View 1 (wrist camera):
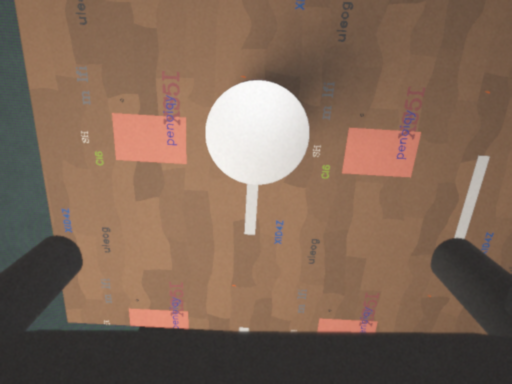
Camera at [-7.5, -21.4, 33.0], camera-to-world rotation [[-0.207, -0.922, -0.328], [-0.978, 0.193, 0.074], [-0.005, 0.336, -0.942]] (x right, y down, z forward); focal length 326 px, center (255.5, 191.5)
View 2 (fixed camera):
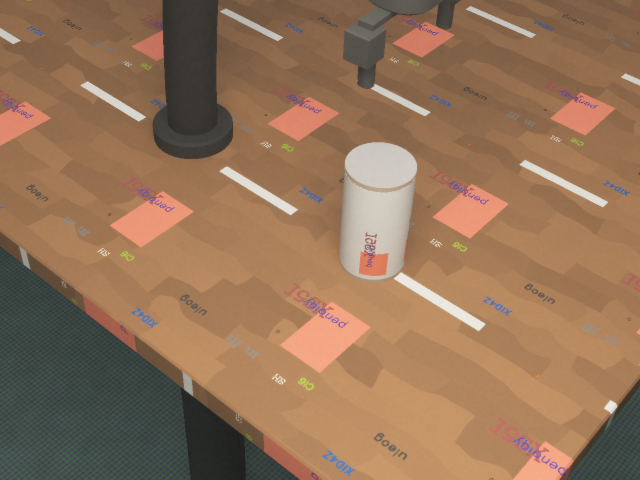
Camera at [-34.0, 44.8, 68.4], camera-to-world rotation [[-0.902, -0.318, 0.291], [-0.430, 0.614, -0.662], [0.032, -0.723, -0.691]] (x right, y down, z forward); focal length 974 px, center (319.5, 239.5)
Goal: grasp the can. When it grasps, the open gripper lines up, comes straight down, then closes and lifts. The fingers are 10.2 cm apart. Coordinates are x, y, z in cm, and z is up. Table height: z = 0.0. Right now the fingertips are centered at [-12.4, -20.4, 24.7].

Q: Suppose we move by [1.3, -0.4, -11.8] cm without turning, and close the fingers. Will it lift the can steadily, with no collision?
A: No.
